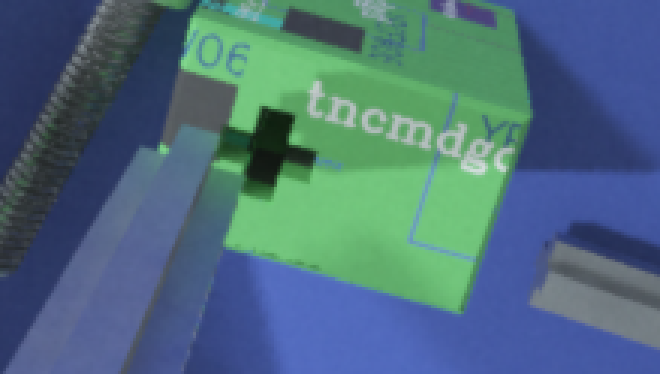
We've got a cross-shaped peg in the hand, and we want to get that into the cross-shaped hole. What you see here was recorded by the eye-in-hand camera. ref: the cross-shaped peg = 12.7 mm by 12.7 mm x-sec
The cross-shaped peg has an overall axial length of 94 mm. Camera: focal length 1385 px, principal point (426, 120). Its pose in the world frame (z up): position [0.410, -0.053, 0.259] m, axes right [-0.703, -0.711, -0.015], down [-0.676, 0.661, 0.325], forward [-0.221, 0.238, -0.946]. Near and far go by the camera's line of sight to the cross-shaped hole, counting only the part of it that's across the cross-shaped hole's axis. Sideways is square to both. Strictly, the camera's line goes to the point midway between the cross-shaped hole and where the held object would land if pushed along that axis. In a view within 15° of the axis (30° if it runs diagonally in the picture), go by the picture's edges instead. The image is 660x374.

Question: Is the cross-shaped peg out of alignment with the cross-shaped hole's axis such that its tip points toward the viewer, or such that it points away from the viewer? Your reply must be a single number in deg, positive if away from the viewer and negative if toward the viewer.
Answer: 3.2
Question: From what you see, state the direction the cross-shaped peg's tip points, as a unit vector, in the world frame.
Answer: [-0.01, 0.06, -1.00]
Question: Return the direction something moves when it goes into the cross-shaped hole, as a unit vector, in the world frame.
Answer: [0.00, 0.00, -1.00]
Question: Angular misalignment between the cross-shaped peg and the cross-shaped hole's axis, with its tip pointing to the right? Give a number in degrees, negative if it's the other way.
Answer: -0.7
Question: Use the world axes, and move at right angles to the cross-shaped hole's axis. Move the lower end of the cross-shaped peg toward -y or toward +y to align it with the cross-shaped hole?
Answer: -y
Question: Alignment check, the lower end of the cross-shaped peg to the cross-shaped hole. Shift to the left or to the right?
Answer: Right
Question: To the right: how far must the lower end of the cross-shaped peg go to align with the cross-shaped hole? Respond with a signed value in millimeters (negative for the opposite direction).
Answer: 7.7
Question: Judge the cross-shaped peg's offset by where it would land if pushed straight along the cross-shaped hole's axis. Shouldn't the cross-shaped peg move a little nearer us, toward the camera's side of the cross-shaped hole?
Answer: No
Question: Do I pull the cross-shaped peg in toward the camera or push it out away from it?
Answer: Push it out away from the camera, 0.8 mm.
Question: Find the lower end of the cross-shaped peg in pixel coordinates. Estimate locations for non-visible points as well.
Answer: (188, 178)
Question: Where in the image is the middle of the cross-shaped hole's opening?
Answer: (266, 154)
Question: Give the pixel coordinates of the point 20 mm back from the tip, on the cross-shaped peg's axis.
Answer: (160, 240)
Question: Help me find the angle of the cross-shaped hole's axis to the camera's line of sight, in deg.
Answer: 21.7
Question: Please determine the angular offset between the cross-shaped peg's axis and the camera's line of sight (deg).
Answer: 20.6
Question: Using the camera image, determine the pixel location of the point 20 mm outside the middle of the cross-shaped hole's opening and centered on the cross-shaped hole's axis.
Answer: (245, 214)
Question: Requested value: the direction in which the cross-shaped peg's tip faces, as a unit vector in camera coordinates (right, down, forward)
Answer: [-0.02, -0.28, 0.96]
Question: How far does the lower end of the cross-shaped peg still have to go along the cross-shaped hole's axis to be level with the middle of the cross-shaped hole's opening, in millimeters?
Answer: 18.5 mm
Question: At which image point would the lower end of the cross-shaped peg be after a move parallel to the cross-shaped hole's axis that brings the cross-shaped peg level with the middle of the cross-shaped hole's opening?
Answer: (213, 126)
